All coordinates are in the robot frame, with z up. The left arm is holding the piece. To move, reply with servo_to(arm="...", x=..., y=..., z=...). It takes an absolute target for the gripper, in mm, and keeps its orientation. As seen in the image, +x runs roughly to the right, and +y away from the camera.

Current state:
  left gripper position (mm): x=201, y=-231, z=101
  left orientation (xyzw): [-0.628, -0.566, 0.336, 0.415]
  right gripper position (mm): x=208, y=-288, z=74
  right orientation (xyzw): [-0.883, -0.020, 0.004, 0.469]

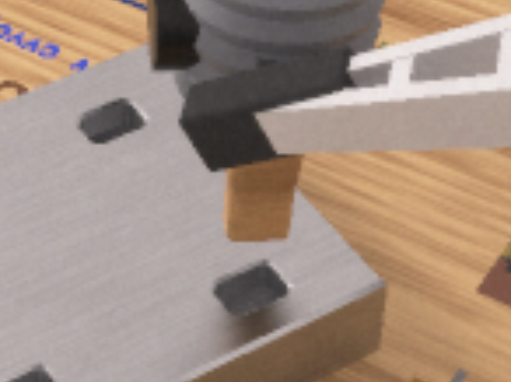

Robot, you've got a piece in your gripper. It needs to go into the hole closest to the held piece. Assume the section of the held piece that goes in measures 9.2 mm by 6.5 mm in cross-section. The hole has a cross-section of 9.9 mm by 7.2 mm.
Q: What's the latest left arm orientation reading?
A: [-0.628, -0.566, 0.336, 0.415]
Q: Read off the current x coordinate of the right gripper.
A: 208 mm
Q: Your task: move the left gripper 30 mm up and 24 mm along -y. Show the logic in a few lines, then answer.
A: Now at x=201, y=-231, z=101
Move by x=0, y=-24, z=30
x: 201 + 0 = 201
y: -231 - 24 = -255
z: 101 + 30 = 131
=> servo_to(arm="left", x=201, y=-255, z=131)
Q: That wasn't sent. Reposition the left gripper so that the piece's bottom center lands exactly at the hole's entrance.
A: servo_to(arm="left", x=201, y=-234, z=91)
